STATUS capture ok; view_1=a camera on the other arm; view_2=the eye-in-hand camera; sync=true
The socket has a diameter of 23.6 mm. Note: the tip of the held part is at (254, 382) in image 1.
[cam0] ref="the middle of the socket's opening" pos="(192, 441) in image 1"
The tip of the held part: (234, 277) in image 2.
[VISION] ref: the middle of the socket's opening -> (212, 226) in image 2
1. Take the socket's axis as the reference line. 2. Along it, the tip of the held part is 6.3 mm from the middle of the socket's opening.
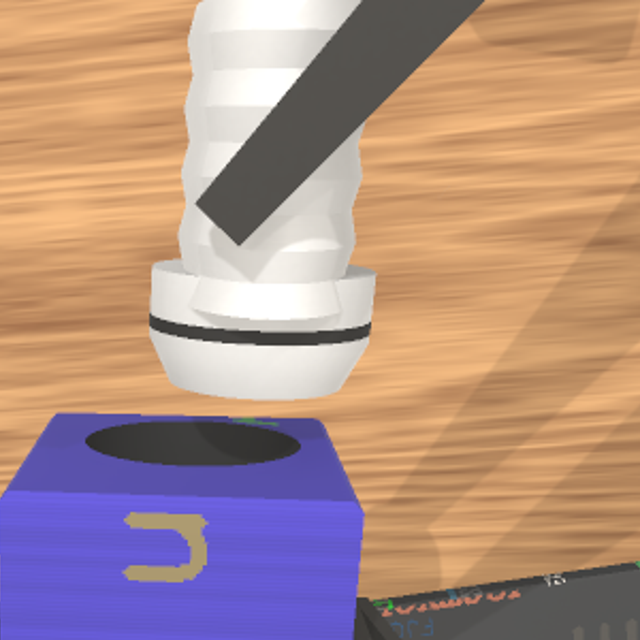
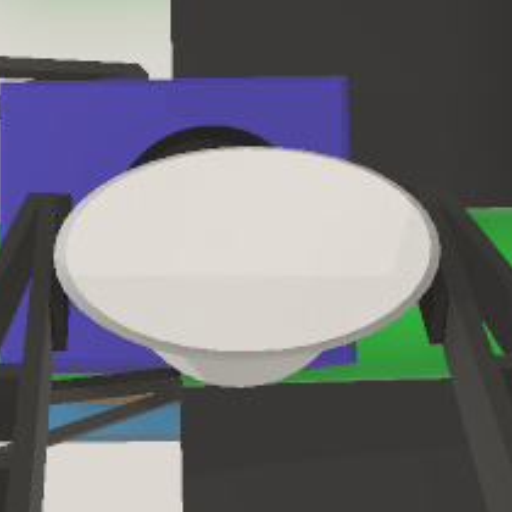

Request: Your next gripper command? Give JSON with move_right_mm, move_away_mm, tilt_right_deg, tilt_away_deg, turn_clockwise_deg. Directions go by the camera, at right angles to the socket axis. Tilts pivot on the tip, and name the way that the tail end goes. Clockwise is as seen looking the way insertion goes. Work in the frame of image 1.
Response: {"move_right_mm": -6.4, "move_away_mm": -2.0, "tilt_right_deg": -1, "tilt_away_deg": 2, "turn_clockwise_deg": 0}

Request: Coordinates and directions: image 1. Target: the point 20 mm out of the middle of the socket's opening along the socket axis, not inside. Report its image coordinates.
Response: (199, 251)

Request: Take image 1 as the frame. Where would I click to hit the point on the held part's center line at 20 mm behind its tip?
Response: (269, 187)

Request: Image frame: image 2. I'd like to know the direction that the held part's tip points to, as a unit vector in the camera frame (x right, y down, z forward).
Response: [0.05, 0.13, 0.99]

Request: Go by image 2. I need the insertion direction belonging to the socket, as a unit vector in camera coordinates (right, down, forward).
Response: [0.02, 0.14, 0.99]

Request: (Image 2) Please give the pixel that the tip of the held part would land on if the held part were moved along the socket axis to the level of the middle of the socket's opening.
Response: (230, 282)

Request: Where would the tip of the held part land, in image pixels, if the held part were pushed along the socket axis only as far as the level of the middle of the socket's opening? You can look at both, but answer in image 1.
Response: (250, 439)

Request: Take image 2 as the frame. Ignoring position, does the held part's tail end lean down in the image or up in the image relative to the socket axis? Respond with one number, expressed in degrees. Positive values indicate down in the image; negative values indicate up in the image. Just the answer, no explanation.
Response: 1
